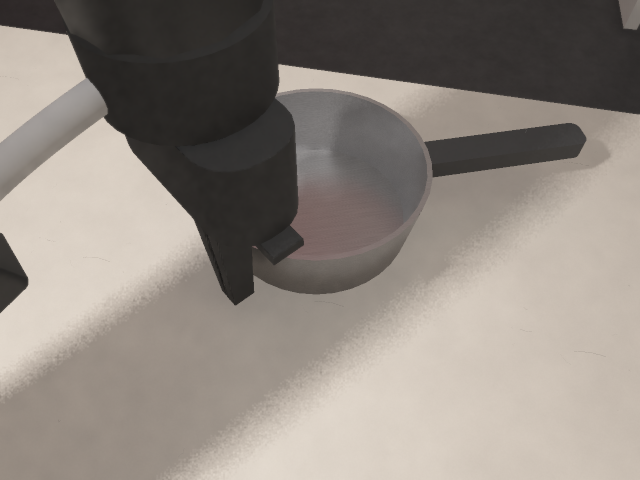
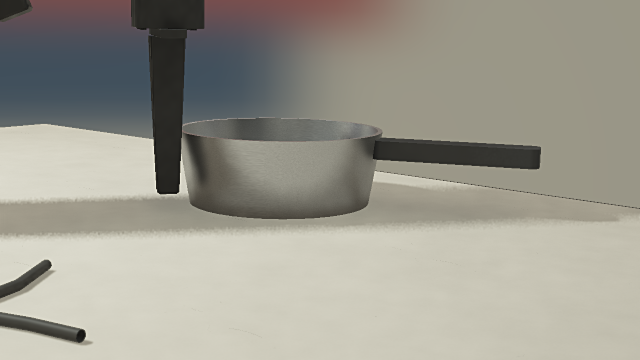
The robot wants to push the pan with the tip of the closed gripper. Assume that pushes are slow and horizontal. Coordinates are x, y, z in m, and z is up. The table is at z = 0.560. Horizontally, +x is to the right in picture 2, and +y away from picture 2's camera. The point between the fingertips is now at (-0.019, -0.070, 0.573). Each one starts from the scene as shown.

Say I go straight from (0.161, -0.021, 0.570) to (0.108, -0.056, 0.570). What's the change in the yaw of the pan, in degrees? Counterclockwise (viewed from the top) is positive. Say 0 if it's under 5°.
-20

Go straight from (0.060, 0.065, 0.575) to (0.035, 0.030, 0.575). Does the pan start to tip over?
No

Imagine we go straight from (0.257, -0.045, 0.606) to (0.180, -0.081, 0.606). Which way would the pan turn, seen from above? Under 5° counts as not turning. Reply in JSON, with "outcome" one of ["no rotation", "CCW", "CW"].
{"outcome": "CW"}

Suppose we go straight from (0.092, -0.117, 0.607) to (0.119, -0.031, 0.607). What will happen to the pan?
It slides, and turns counterclockwise by about 35° (seen from above).

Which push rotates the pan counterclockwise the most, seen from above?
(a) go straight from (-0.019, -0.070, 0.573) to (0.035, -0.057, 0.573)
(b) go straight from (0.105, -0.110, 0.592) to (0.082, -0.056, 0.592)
(a)

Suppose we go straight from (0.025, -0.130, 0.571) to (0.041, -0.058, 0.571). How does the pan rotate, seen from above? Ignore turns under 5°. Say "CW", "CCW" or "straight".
CW

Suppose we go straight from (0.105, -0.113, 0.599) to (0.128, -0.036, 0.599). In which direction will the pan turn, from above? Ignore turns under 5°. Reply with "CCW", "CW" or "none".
CCW

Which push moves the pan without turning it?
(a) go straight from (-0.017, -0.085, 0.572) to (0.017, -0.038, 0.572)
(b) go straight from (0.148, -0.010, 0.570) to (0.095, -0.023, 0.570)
(b)
